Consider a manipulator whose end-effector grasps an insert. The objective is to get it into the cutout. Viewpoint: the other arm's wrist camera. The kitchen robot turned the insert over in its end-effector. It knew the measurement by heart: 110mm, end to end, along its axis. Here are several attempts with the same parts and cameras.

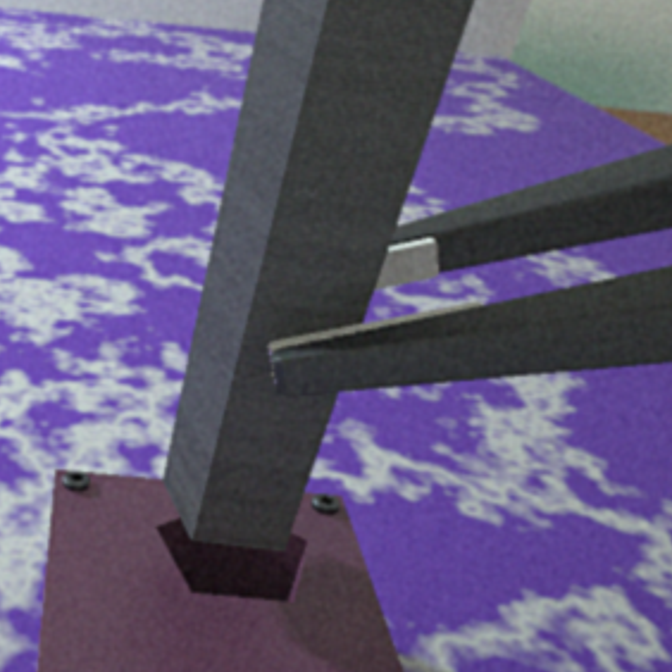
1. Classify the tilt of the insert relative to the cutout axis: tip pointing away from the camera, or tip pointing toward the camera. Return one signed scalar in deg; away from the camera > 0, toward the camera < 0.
+3

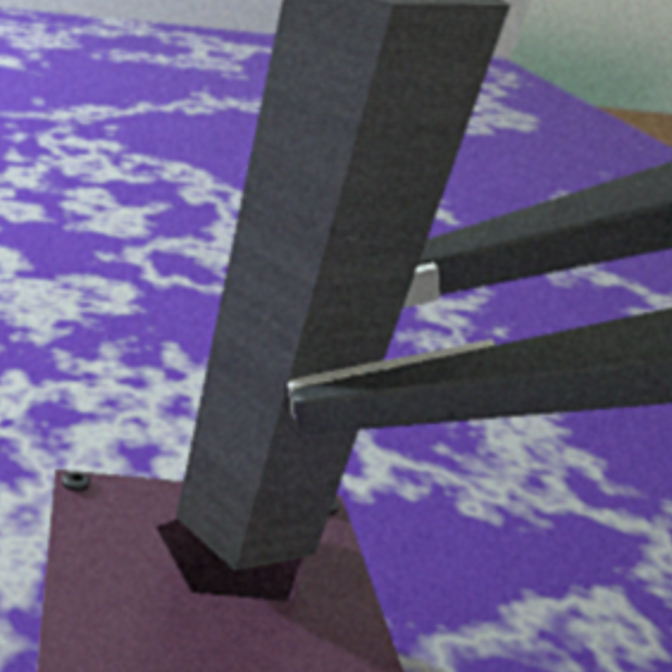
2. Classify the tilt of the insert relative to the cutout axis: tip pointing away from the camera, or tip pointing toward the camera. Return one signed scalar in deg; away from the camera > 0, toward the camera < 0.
+4

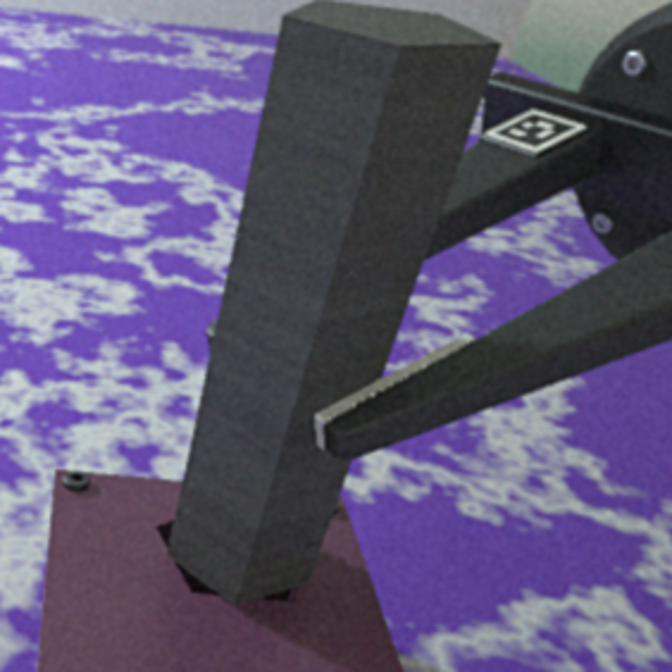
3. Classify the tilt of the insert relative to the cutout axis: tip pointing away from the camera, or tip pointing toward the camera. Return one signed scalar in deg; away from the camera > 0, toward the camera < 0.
+2

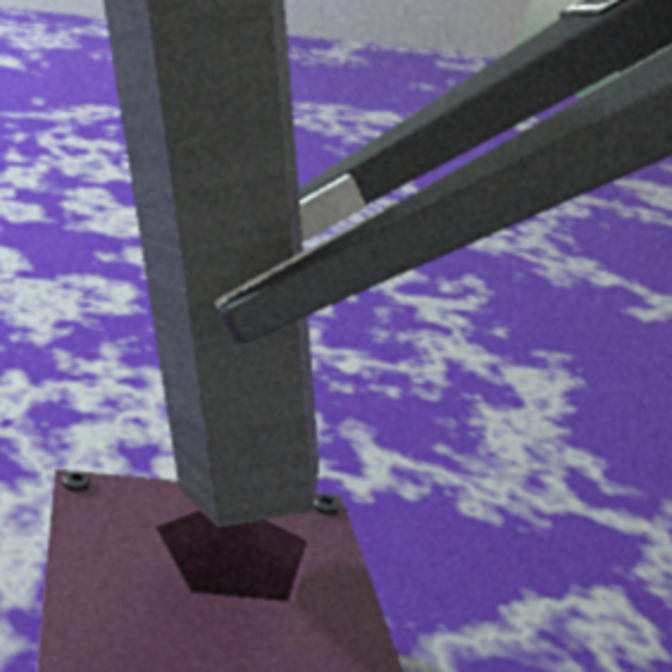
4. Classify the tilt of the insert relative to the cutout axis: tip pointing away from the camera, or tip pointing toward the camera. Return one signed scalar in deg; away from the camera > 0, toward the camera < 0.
-5
